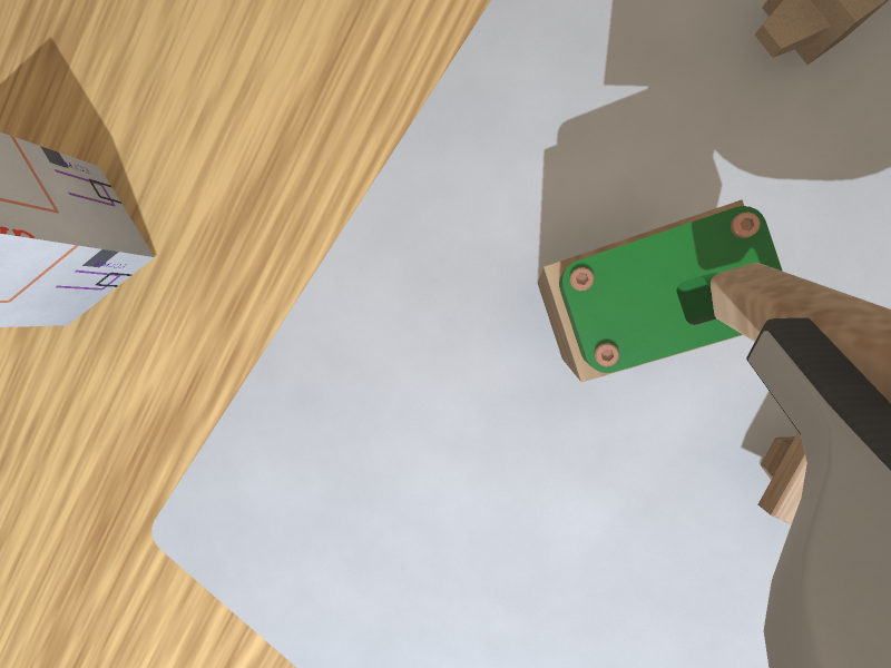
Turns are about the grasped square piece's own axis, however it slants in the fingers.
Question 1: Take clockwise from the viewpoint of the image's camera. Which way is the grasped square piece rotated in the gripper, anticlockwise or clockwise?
Anticlockwise
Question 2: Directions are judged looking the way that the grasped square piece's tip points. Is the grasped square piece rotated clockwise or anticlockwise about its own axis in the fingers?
Anticlockwise
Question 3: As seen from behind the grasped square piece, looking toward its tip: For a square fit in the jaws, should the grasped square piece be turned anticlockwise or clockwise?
Clockwise
